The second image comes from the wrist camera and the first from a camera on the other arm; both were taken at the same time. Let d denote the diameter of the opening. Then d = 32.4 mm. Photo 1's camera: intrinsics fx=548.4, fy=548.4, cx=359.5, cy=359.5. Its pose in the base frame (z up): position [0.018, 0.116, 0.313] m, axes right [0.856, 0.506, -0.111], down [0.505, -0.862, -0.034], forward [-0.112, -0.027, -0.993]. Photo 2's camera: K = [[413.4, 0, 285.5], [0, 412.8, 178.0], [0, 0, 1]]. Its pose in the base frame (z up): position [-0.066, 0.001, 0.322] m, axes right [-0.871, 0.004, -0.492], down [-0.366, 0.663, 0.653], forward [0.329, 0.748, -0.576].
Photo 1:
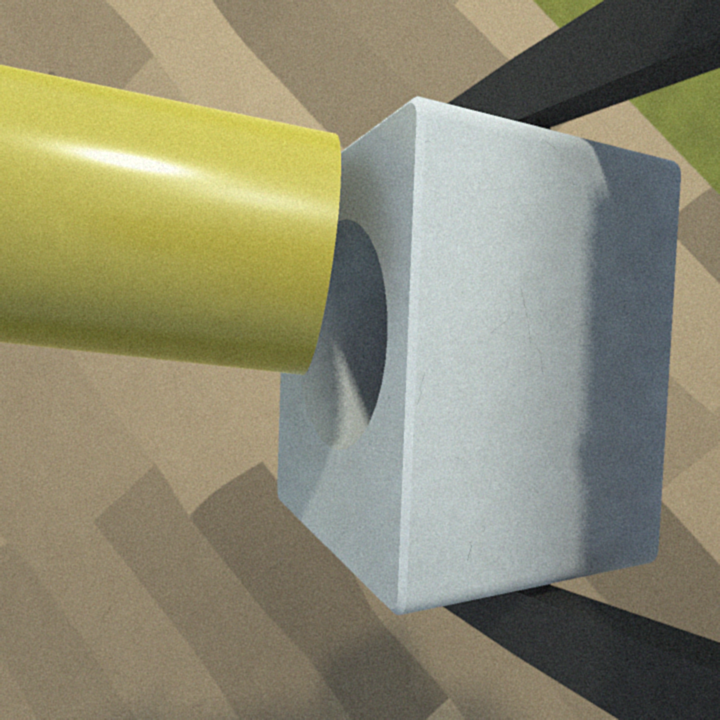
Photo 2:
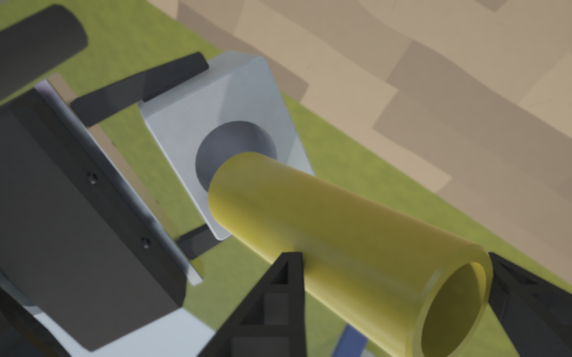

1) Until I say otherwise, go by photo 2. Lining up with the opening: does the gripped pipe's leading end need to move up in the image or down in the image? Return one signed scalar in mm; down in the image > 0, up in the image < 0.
-11

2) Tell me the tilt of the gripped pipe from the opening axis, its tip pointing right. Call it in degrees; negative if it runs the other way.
-13.6

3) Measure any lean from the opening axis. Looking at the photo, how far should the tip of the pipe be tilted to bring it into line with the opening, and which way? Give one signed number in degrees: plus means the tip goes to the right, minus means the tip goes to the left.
13.6°

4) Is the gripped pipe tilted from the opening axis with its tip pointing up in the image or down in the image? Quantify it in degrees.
Down, 0.5°

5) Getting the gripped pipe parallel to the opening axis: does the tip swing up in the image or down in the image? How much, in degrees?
Up, 0.5°

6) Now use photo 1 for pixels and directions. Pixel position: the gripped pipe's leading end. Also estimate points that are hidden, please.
[315, 258]

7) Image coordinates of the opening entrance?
[334, 335]

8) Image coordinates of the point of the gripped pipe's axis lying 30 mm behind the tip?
[72, 220]

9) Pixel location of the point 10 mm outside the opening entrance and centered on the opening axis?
[266, 333]

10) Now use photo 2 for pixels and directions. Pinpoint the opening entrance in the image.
[237, 162]

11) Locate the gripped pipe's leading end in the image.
[245, 191]

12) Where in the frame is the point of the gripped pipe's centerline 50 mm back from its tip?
[333, 242]

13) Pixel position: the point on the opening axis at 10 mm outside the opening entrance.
[245, 170]

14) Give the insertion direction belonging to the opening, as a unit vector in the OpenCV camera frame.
[-0.38, -0.32, 0.87]

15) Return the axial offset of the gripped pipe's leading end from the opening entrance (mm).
4 mm

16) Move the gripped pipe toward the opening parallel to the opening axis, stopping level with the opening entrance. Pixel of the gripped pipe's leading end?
[242, 187]

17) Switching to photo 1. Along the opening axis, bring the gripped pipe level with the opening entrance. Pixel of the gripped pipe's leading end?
[345, 261]
